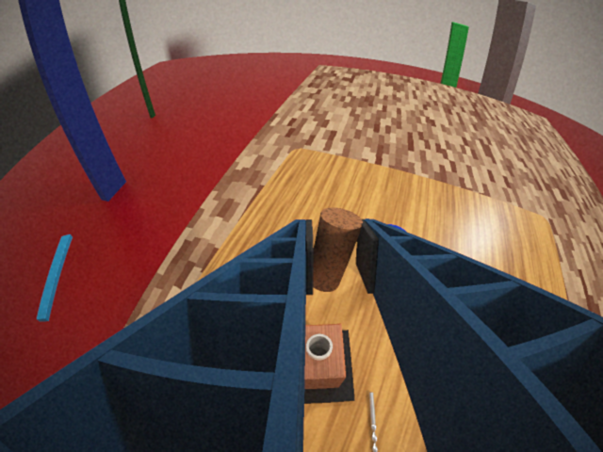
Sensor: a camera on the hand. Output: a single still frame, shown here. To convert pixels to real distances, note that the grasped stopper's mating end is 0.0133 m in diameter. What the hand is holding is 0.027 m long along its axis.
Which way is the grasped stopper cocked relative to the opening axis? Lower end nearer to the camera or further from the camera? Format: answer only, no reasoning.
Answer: nearer
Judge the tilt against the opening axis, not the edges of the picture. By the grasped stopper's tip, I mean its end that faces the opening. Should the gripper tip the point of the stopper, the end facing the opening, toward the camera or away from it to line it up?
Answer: Away from it
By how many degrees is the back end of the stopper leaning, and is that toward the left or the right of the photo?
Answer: 9°, toward the right.
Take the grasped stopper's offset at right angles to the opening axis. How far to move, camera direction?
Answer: 1.6 mm away from the camera.
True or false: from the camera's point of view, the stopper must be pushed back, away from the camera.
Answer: True
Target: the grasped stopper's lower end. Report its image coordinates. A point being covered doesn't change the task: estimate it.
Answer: (323, 280)
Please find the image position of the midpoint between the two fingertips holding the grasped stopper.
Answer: (334, 242)
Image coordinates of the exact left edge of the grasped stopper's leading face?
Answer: (307, 277)
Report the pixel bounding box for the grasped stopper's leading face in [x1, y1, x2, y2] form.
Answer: [307, 270, 339, 292]
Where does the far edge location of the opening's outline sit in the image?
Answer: (320, 336)
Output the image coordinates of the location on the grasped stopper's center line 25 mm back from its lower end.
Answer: (340, 223)
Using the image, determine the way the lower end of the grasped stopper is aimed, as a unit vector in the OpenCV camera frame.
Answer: [-0.17, 0.85, 0.49]
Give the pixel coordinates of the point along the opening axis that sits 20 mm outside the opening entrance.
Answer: (320, 336)
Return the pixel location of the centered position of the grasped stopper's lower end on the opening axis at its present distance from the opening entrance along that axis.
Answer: (326, 277)
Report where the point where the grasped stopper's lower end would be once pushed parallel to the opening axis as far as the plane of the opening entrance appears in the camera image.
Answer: (317, 348)
